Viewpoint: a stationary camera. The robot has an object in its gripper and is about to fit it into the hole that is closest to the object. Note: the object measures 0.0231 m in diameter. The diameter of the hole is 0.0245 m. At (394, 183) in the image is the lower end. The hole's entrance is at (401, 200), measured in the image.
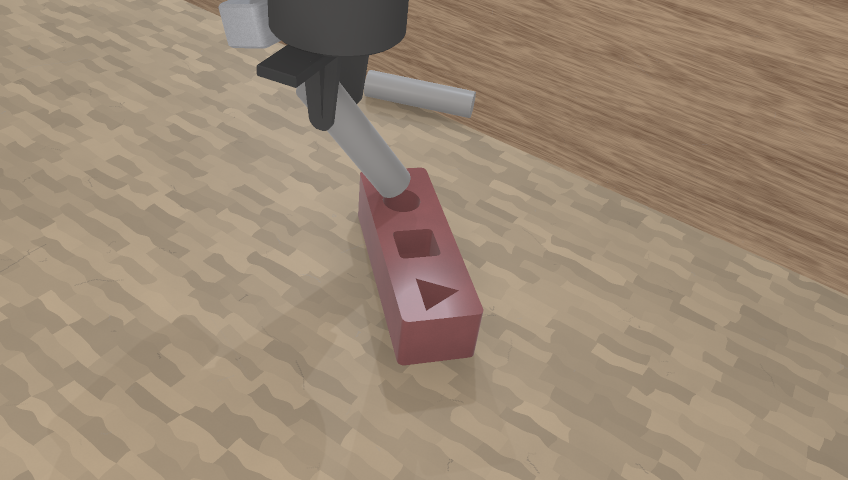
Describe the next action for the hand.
Tilt the object's back end 31.3 degrees right and 15.4 degrees farther from the camera, pivoting on its lower end. Shift the object 5.5 mm right and 6.4 mm closer to the camera. Then guide it straight in.
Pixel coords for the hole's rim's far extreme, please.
(402, 189)
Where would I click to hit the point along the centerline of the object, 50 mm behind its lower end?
(354, 133)
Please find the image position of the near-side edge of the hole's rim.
(400, 211)
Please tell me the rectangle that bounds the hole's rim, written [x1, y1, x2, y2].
[382, 189, 420, 212]
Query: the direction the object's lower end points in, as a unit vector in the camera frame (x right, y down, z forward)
[0.44, 0.53, 0.72]
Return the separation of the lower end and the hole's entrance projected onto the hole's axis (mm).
8.4 mm
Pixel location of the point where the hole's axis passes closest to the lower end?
(402, 189)
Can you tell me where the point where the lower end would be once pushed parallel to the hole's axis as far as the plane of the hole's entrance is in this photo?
(393, 193)
